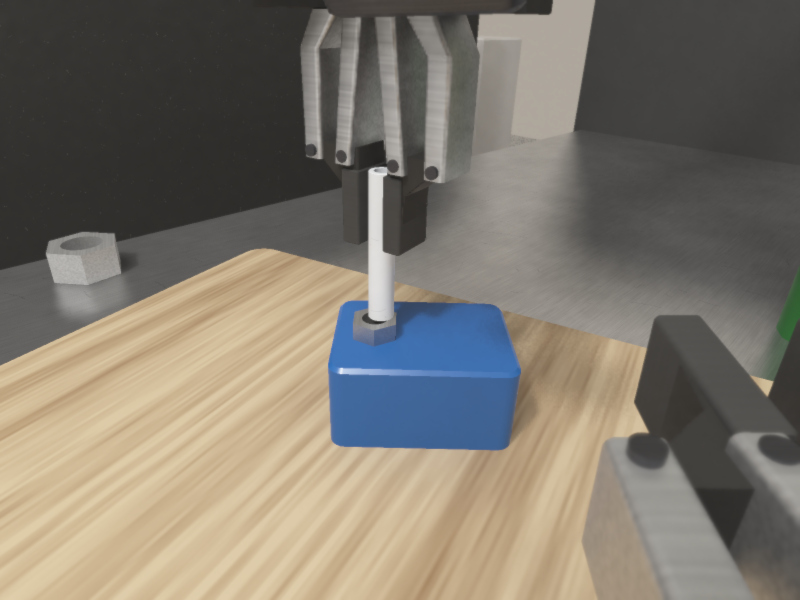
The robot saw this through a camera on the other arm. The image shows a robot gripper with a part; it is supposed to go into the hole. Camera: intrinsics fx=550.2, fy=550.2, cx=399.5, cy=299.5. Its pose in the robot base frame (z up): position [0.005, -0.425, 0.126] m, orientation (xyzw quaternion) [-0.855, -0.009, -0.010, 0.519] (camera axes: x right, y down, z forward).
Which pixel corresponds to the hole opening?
(375, 318)
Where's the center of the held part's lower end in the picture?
(381, 314)
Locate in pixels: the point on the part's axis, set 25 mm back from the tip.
(381, 259)
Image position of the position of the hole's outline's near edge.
(374, 324)
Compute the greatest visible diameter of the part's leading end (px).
25
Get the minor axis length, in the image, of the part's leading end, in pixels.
12
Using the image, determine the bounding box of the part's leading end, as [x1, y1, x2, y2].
[368, 308, 393, 321]
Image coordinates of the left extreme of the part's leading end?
(368, 314)
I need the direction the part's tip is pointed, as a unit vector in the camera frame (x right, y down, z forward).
[-0.03, 0.89, 0.46]
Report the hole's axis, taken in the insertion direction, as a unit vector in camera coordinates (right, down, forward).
[-0.03, 0.89, 0.46]
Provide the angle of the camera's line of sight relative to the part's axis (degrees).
61
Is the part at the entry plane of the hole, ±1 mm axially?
Yes
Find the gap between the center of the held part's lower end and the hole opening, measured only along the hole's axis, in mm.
0
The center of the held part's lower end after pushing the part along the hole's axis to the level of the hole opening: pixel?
(381, 315)
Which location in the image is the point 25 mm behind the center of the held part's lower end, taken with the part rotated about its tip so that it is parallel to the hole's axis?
(381, 259)
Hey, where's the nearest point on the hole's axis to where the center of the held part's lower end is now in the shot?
(375, 317)
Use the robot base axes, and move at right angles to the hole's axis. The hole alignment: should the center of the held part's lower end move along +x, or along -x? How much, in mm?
2 mm -x
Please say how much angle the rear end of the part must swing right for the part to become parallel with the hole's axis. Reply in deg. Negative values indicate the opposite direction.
0
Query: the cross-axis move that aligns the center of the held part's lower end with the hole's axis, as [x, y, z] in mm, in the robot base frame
[-2.4, -2.5, 0.0]
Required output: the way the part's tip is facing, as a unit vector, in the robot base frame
[0.00, 0.00, -1.00]
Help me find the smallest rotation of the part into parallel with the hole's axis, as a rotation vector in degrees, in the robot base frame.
[0, 0, 0]
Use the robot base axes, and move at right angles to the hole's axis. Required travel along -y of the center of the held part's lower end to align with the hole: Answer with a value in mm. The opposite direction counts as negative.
3
